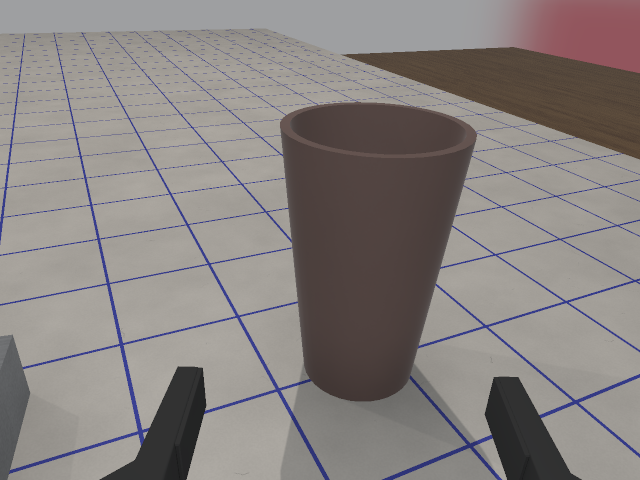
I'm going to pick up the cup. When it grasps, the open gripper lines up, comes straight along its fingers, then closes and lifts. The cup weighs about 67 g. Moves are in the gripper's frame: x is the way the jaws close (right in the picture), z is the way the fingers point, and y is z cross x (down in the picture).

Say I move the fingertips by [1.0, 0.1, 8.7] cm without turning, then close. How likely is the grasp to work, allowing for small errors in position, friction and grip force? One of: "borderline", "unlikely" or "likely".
likely

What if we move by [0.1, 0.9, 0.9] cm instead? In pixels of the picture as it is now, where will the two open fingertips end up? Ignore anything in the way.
[215, 388] and [477, 396]

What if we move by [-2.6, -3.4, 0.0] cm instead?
[94, 283] and [412, 293]

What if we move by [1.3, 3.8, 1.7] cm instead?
[259, 436] and [492, 443]
